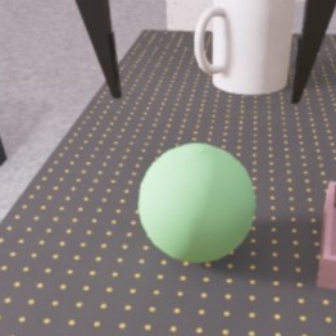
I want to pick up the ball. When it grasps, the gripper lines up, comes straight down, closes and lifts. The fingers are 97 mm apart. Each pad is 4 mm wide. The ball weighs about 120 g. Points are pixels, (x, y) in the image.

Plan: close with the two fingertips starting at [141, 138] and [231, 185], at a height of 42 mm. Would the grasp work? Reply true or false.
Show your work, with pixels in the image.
Way in: a finger hits the ball at [231, 156].
Answer: false
